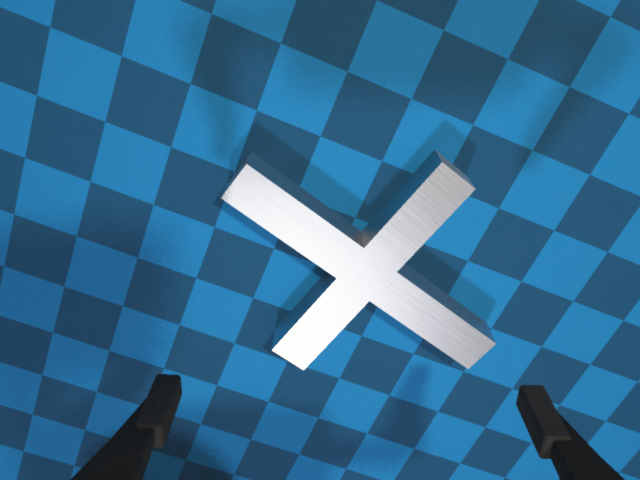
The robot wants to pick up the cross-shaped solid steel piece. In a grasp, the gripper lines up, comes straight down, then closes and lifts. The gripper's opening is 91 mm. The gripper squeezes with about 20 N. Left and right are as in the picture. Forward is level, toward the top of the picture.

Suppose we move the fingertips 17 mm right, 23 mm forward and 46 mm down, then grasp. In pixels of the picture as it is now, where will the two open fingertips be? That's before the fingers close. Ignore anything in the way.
(258, 235) and (536, 243)

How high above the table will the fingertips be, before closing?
17 mm

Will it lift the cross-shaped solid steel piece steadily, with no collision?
No
